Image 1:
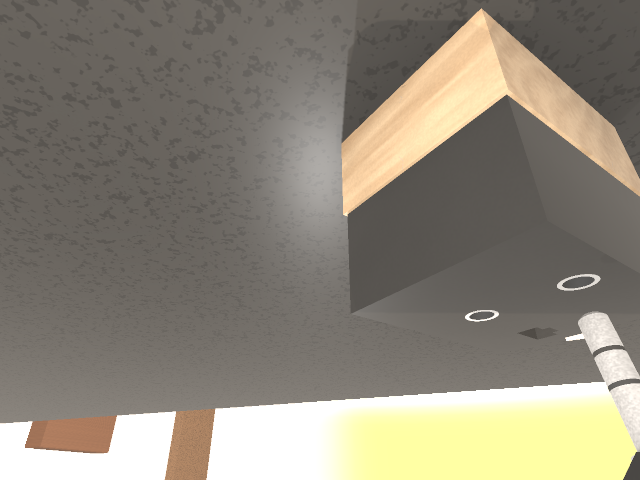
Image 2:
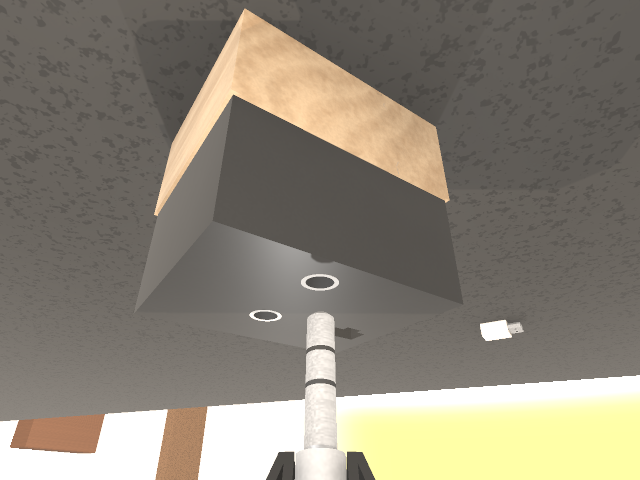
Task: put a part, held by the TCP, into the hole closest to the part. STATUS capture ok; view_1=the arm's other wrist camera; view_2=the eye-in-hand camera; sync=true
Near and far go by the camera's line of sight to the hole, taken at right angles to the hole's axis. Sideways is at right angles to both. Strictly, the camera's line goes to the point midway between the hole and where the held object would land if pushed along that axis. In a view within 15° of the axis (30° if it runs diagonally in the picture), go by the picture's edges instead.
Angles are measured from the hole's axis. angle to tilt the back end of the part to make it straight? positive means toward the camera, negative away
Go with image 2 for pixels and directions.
-10.9°
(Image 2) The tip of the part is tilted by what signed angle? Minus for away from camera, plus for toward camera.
-10.9°
